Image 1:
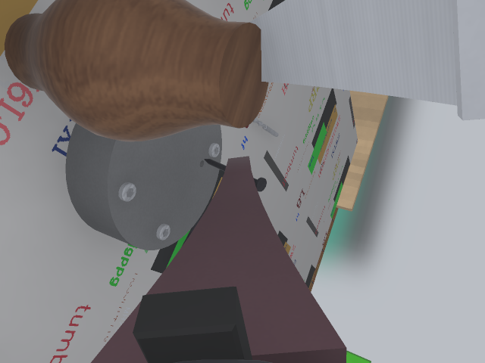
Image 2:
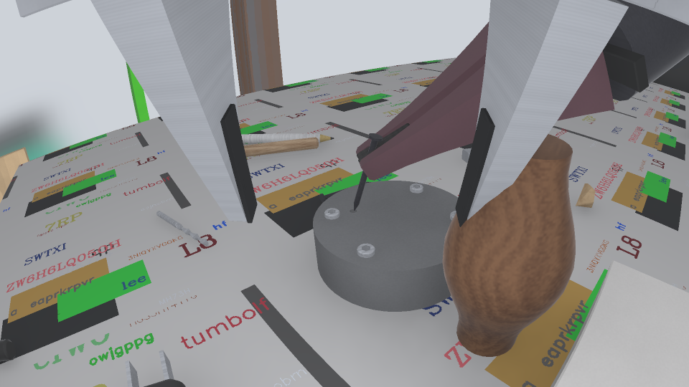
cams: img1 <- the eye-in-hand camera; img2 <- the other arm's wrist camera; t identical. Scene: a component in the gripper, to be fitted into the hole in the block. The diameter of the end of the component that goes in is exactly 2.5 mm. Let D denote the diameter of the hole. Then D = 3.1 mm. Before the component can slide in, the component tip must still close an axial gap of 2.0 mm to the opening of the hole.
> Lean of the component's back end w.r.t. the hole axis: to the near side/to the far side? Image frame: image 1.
near side
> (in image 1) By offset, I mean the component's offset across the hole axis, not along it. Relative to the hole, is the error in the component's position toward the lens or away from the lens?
Toward the lens
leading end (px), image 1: [204, 159]
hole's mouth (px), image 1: [201, 163]
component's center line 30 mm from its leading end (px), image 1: [254, 181]
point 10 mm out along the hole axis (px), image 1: [221, 168]
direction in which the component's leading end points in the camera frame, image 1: [-0.69, -0.31, 0.65]
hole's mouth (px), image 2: [353, 210]
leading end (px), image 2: [354, 210]
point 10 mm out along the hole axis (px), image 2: [352, 190]
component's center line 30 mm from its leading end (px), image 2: [373, 145]
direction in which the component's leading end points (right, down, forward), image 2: [-0.23, 0.85, 0.47]
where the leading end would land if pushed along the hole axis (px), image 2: [354, 214]
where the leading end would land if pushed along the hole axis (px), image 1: [200, 158]
